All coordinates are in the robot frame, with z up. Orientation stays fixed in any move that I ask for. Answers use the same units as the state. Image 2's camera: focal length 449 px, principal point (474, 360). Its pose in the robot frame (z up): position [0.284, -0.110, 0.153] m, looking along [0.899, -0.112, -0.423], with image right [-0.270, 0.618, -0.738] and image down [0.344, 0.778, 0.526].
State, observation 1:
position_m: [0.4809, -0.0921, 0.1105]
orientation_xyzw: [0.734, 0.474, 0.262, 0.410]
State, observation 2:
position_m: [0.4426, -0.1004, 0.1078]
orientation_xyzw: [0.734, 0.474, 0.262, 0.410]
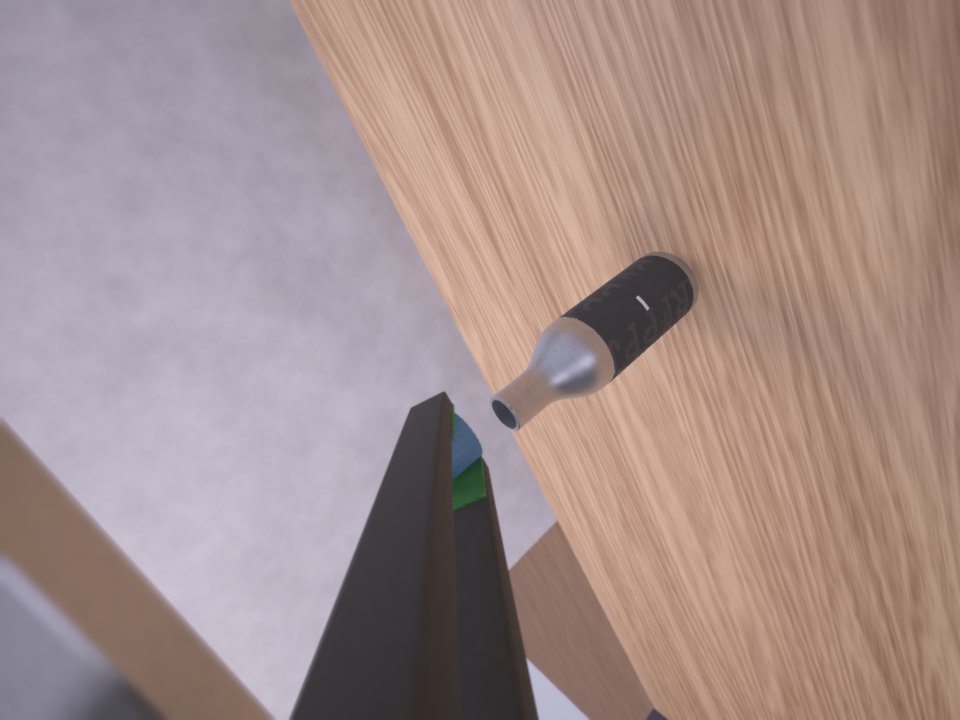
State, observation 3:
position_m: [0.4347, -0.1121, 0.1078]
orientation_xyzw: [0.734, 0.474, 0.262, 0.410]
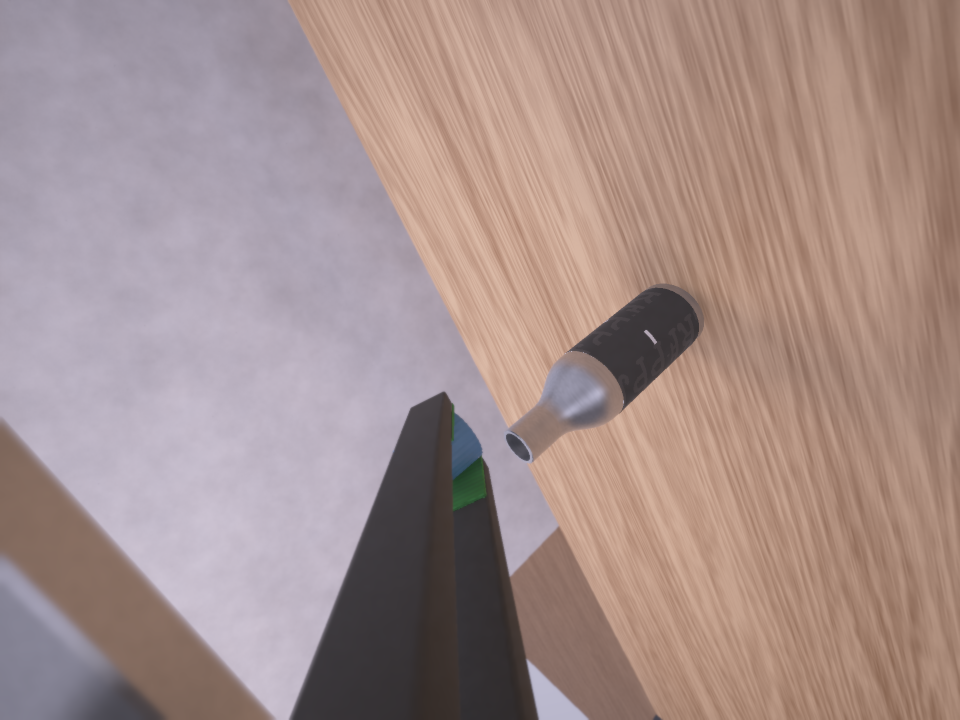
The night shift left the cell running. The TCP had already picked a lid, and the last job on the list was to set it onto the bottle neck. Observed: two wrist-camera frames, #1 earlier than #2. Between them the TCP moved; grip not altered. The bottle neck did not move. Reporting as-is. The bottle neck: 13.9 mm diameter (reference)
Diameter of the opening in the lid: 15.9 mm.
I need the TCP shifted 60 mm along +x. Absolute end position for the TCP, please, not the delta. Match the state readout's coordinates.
[0.4947, -0.1121, 0.1078]

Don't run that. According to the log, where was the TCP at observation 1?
[0.4809, -0.0921, 0.1105]

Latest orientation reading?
[0.734, 0.474, 0.262, 0.410]
